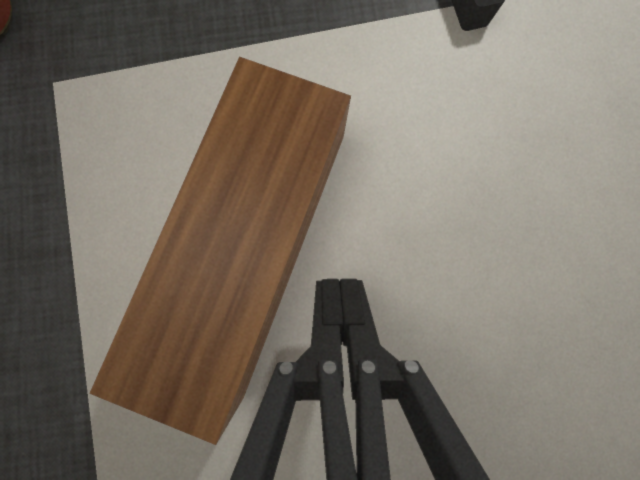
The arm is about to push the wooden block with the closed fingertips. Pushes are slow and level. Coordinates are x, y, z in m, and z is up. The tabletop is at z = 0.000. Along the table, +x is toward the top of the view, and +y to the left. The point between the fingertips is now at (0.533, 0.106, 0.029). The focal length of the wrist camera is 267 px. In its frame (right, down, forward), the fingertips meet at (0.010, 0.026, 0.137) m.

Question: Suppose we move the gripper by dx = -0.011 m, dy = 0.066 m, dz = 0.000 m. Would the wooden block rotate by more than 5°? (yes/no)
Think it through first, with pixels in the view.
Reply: The push goes from (338, 290) to (209, 311).
In the view, it goes mostly left.
The center of mass is at (241, 240). Projected to the push's height, it's at (237, 238).
The push's line passes below the center of mass.
Pushing left, below the center of mass, turns it clockwise.
Answer: yes
